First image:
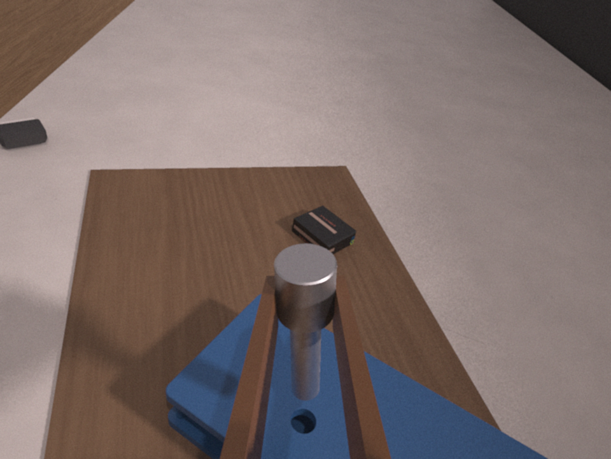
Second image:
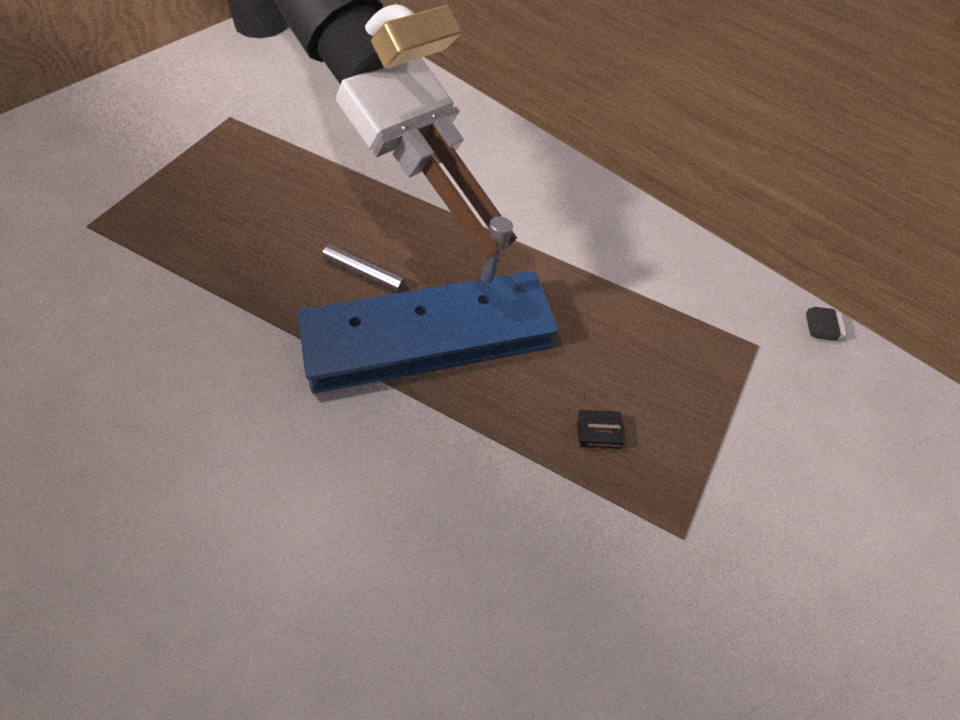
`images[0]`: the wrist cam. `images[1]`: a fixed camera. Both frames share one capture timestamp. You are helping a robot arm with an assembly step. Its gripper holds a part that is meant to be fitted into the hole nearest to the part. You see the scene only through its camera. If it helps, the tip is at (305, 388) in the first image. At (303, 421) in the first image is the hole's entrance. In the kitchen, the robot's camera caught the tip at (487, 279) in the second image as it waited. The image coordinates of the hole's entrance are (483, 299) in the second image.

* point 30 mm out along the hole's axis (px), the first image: (314, 382)
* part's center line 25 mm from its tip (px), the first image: (305, 346)
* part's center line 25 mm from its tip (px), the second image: (492, 259)
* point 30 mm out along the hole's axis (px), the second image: (485, 278)
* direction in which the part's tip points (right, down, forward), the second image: [-0.18, 0.61, 0.77]
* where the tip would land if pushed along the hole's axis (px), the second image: (485, 297)
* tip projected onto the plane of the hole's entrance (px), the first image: (296, 421)

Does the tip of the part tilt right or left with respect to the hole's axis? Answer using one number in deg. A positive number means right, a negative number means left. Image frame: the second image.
-7.7

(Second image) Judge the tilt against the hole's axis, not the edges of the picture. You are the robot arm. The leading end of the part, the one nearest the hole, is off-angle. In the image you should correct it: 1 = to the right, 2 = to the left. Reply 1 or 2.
1

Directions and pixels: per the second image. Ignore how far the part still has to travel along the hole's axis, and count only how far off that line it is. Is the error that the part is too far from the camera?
Yes

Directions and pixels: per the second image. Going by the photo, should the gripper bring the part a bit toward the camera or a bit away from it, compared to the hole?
A bit toward the camera, 2 mm.

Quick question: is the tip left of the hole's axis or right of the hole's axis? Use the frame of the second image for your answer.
right

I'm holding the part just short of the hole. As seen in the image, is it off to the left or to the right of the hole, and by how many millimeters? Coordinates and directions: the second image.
To the right, 2 mm

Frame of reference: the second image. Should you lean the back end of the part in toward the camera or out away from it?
toward

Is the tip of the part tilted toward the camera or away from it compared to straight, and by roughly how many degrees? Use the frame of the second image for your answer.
Toward the camera, 4.4°

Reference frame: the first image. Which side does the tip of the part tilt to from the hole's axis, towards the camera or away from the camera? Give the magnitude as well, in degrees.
0.9 degrees towards
